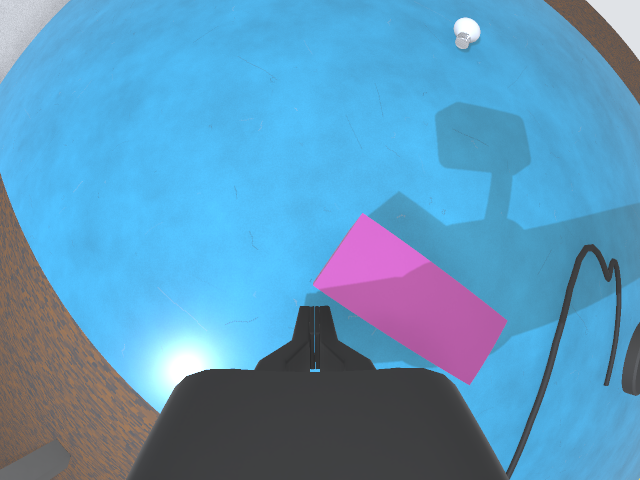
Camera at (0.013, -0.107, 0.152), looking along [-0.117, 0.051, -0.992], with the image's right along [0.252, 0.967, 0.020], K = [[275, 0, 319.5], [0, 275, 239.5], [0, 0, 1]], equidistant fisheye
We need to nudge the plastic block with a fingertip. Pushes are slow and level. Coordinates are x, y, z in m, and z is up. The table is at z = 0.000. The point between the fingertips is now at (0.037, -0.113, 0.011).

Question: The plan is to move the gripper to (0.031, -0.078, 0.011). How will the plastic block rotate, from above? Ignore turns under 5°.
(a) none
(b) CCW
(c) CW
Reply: c

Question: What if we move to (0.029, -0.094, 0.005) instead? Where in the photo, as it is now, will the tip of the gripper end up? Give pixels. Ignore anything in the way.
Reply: (345, 298)

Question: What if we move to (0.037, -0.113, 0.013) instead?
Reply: (314, 324)

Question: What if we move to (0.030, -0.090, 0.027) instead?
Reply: (359, 300)

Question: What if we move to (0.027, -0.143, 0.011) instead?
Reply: (255, 317)

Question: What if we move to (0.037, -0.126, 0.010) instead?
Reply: (290, 328)
